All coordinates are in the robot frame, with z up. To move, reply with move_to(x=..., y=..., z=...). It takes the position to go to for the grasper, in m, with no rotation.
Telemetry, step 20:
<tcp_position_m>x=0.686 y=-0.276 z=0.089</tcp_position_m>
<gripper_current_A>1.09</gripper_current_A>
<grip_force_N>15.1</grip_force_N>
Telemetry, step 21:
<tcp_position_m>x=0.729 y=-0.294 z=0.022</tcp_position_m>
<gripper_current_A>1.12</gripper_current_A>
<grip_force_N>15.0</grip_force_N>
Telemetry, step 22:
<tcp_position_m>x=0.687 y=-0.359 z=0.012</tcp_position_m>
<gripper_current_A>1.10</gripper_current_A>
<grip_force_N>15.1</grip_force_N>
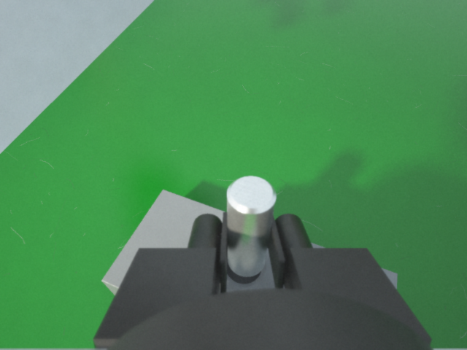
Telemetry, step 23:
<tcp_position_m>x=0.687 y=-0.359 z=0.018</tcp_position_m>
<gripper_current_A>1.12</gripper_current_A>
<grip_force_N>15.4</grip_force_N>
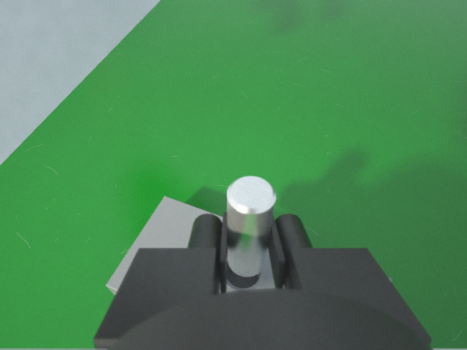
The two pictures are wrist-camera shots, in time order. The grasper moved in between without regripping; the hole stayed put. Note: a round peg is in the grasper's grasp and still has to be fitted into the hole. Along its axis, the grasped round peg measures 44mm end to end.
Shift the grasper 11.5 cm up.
move_to(x=0.687, y=-0.359, z=0.133)
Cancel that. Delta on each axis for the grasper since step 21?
x=-0.042 y=-0.065 z=-0.004
